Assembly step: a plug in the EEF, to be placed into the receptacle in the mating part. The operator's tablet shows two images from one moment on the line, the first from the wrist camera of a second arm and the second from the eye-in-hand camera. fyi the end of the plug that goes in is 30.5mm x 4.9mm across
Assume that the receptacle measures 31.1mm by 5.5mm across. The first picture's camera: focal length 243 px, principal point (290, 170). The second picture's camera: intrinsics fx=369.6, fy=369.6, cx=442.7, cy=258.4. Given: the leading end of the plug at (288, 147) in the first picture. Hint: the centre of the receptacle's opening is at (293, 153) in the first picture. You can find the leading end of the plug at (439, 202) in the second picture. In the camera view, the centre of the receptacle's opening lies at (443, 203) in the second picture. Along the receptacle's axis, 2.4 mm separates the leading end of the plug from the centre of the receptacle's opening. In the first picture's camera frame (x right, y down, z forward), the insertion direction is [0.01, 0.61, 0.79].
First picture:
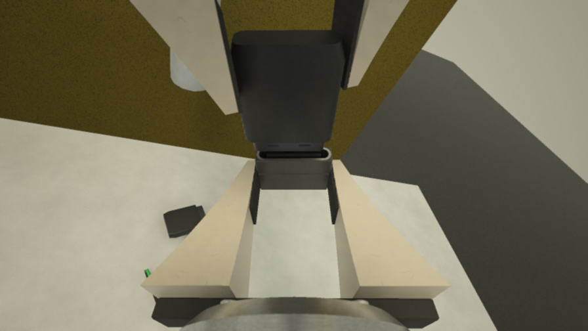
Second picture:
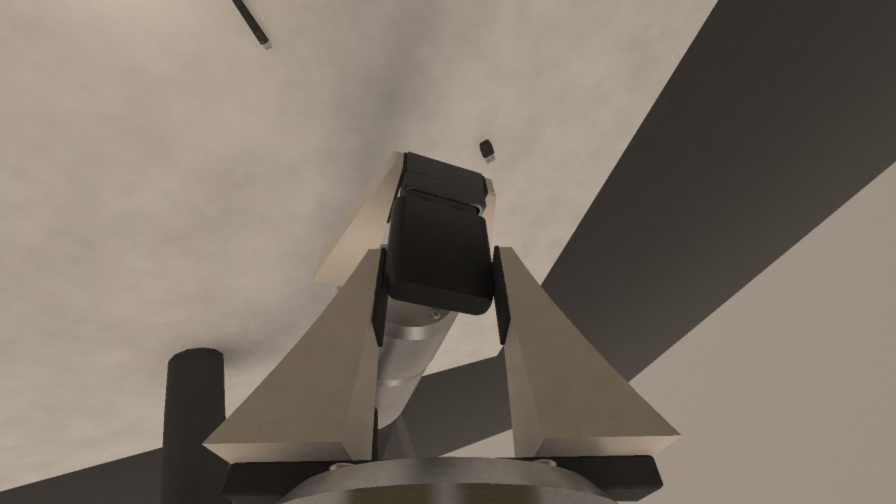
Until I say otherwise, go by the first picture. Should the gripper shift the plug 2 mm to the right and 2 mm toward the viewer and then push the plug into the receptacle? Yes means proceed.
Yes. It's already straight, so go ahead.

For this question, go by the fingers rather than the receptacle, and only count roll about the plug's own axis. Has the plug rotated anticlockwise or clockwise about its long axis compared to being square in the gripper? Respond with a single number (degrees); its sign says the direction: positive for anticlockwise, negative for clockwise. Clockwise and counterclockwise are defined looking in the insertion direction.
-20
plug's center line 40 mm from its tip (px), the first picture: (287, 59)
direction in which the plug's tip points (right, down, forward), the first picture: [0.01, 0.61, 0.79]
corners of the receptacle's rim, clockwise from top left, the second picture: (407, 187), (481, 207), (476, 217), (403, 198)
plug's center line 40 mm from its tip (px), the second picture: (440, 282)
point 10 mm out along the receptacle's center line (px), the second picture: (443, 219)
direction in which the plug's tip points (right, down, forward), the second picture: [-0.02, -0.73, 0.69]
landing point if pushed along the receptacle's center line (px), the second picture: (439, 198)
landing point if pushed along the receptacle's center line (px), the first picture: (288, 151)

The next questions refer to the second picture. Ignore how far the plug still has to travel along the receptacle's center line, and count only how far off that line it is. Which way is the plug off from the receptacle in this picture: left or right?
left
